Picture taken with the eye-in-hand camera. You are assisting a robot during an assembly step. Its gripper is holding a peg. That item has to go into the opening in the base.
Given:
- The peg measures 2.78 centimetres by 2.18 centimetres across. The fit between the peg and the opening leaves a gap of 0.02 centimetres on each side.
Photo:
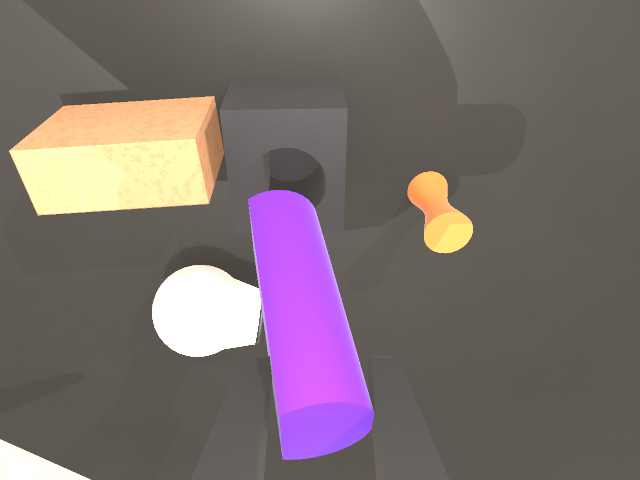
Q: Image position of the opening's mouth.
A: (287, 184)
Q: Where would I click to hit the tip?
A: (275, 223)
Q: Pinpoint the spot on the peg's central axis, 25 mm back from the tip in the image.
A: (286, 281)
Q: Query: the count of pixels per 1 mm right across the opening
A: 2.8
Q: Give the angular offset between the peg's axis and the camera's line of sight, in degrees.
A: 43.0
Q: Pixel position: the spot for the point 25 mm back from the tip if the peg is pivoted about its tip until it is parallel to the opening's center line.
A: (272, 270)
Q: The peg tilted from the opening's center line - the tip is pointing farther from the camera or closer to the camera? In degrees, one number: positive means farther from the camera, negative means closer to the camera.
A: -10.0
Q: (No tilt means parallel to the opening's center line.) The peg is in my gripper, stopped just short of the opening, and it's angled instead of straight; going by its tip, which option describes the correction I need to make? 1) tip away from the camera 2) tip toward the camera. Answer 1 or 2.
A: 1
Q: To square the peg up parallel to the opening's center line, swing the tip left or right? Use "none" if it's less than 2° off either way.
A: right
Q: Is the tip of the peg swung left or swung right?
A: It's swung left.
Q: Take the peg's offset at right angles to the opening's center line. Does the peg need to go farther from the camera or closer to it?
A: Closer to the camera, by 3.9 mm.
